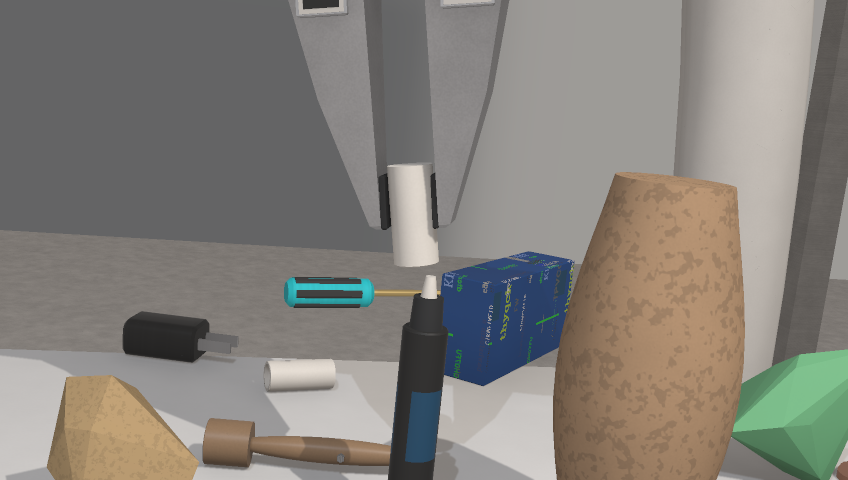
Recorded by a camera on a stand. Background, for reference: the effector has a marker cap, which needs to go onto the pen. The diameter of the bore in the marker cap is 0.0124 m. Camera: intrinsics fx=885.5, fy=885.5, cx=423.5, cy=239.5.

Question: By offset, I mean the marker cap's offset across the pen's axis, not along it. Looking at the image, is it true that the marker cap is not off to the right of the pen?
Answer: Yes
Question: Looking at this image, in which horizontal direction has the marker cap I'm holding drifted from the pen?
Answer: To the left.
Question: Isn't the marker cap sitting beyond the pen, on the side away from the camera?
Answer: Yes
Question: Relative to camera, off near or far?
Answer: Far
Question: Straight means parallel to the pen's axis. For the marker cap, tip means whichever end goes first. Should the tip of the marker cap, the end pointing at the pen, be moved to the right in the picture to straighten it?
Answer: No
